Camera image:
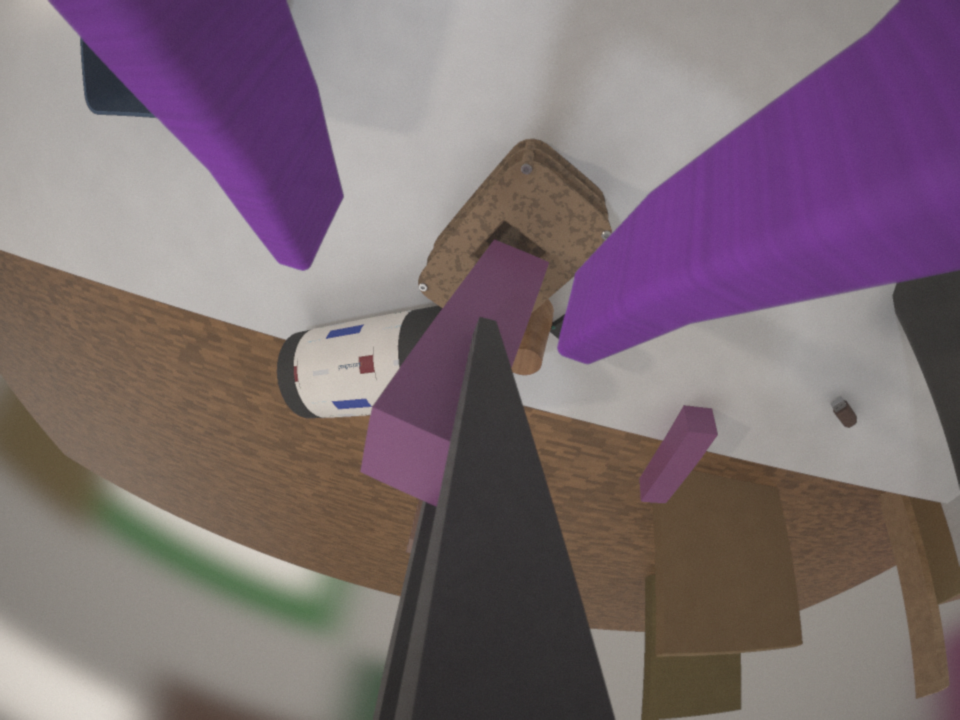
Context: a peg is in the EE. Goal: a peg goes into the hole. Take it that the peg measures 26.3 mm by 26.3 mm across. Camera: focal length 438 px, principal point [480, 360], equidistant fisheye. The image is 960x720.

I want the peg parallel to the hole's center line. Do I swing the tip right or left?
left
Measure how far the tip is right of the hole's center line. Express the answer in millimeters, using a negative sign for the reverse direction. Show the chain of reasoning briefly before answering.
Tip at [512, 275], hole at [508, 255]
Gap along the axis ≈ 16.6 mm
Pushed straight in, it lands at [515, 256]
Its miss has a component of 6.3 px right
Scale that way ≈ 2.06 px/mm
Offset = 6.3 / 2.06 = 3.1 mm
So: +3.1
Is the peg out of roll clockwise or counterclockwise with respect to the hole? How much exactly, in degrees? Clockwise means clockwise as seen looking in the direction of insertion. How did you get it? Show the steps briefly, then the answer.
Across its tip, its midline runs from [485, 264] to [538, 286]
Matched to the hole, that would run from [490, 256] to [533, 294]
So it's rolled about 21° counterclockwise
So: counterclockwise, 21°
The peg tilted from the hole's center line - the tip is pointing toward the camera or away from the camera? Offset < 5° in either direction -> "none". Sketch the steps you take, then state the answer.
If it were straight, the peg would be seen about 35° from end-on
It's seen about 25° from end-on
Its back end leans 35 - 25 = 10° toward the camera, so its tip points away from the camera
So: away
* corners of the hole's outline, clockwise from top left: [504, 221], [547, 254], [513, 286], [471, 257]
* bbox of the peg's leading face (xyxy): [477, 239, 549, 309]
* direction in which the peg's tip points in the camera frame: [0.26, -0.55, 0.80]
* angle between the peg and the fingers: 16°
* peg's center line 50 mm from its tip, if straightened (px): [499, 351]
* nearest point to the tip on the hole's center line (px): [505, 274]
